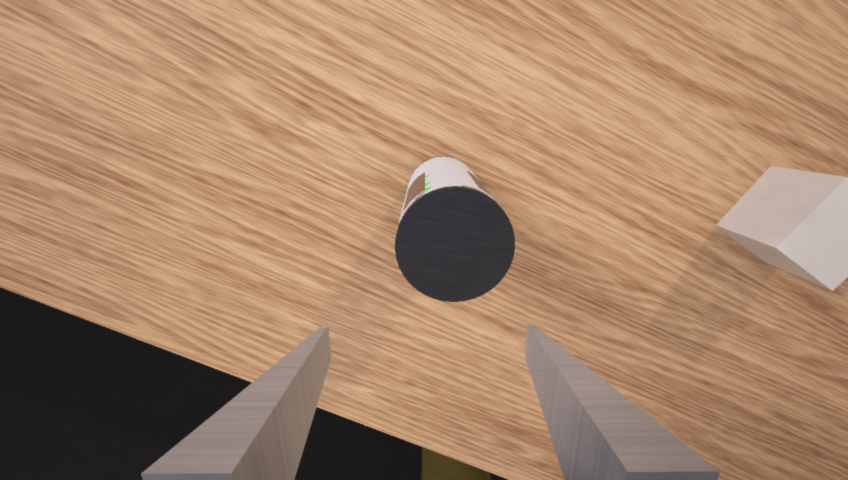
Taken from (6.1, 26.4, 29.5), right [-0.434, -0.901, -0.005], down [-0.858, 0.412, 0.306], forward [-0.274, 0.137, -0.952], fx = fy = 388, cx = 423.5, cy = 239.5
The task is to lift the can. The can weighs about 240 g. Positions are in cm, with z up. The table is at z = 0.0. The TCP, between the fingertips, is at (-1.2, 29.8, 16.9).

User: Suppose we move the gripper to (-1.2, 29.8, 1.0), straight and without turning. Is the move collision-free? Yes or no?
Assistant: No

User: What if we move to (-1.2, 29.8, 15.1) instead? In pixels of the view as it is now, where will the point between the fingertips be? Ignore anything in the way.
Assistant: (428, 317)

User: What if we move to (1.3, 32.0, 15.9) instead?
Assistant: (347, 297)

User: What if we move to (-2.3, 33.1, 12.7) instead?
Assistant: (375, 336)

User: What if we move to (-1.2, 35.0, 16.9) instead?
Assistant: (306, 391)

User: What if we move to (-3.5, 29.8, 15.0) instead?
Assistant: (450, 357)

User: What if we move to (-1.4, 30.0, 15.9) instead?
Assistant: (424, 332)

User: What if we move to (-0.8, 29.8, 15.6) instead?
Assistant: (423, 315)

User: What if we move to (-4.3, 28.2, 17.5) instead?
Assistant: (500, 398)
